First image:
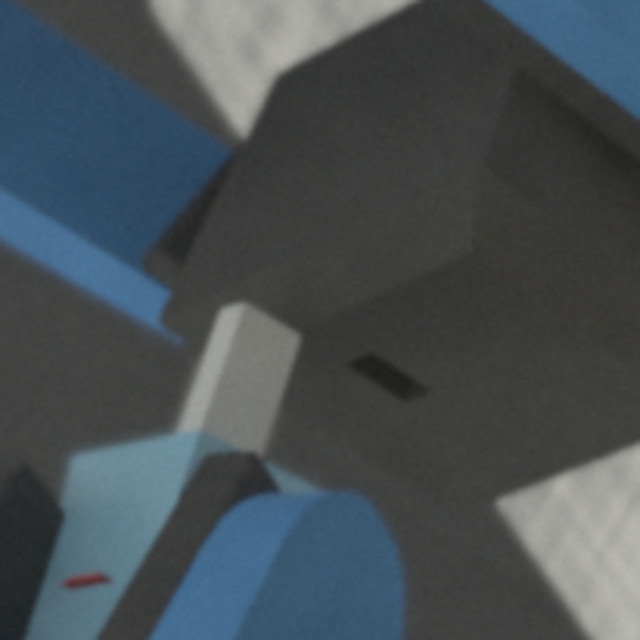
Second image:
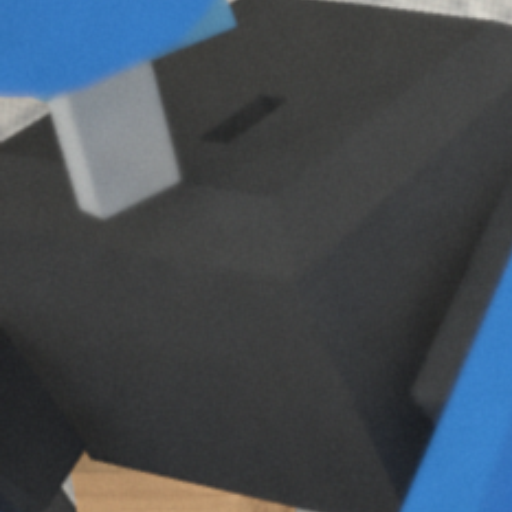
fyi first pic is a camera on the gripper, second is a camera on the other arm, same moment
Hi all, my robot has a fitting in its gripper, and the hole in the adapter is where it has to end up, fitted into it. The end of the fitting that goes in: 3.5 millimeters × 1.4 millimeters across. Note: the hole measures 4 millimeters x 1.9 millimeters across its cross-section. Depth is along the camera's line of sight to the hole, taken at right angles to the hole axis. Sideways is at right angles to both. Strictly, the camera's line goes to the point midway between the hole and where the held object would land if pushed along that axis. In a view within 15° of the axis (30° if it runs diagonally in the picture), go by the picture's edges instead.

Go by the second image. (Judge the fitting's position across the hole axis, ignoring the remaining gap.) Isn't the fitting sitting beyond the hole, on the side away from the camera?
No
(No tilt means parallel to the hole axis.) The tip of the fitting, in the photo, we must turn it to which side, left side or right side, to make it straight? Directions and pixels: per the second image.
right
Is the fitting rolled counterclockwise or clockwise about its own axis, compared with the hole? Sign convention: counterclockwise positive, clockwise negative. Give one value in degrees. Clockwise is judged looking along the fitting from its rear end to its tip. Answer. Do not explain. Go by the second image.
-8
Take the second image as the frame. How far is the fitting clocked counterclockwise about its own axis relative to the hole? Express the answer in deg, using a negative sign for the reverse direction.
-8
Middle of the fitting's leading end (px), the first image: (262, 321)
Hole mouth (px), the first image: (389, 378)
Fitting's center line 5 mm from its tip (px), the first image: (231, 411)
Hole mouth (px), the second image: (244, 118)
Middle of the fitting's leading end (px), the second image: (132, 195)
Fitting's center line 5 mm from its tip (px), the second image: (107, 105)
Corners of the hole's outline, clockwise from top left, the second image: (197, 139), (260, 94), (290, 98), (228, 144)
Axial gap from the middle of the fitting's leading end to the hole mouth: 0.7 mm
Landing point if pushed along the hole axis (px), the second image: (138, 206)
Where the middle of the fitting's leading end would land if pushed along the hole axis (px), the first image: (266, 310)
